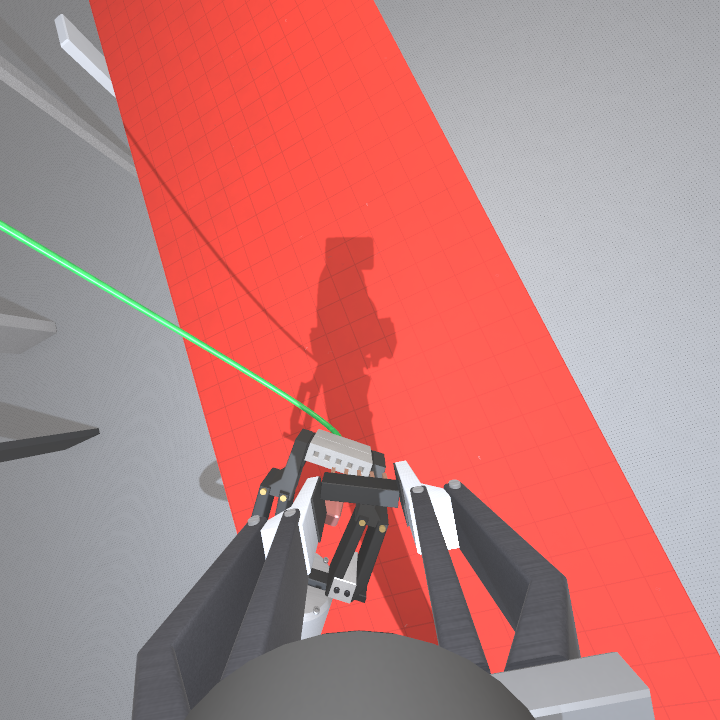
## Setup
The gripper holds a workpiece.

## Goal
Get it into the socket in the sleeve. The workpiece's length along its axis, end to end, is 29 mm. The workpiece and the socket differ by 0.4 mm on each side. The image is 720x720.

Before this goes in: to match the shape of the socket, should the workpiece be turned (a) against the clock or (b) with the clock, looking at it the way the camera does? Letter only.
b
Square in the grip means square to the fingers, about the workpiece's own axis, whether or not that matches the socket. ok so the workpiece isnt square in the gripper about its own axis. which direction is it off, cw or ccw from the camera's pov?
cw
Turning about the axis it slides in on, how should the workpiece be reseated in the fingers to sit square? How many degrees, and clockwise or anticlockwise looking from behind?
17 degrees anticlockwise
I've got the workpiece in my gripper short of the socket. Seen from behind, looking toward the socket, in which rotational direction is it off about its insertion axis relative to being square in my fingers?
Clockwise
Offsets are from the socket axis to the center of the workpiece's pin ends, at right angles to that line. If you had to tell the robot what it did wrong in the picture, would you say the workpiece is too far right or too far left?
I'd say it's too far right.
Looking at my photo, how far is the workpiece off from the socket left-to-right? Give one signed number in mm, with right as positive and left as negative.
+13.9 mm
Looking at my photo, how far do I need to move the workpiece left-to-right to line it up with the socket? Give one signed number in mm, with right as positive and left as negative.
-13.9 mm
